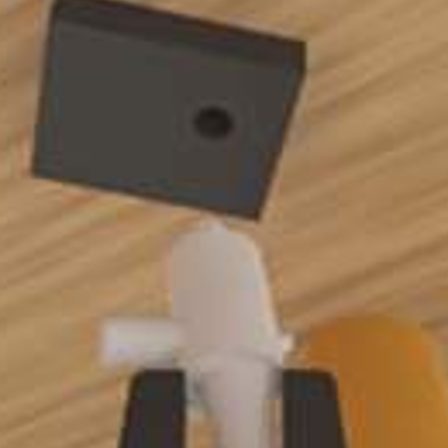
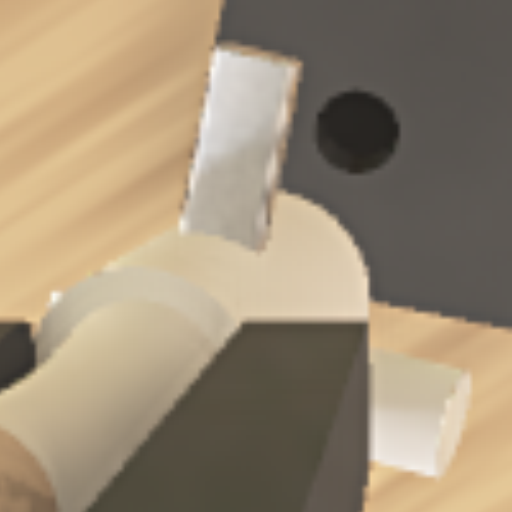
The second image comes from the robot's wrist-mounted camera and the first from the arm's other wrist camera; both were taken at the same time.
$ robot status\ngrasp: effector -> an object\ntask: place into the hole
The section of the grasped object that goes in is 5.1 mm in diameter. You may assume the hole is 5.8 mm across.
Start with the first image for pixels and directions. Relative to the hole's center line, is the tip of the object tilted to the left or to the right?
Left

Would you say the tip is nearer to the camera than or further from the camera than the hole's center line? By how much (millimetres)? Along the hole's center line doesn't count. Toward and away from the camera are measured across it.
Nearer, 3 mm

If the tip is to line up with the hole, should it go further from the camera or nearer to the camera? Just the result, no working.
Further
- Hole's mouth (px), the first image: (213, 123)
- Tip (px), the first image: (206, 228)
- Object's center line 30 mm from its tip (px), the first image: (240, 415)
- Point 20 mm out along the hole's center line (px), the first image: (201, 221)
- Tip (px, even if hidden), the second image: (303, 267)
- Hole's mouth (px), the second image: (356, 132)
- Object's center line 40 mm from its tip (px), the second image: (18, 474)
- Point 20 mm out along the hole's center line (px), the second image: (328, 194)
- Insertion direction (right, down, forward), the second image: [-0.05, -0.16, 0.99]
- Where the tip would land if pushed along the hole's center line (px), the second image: (342, 180)
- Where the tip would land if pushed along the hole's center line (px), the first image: (220, 104)
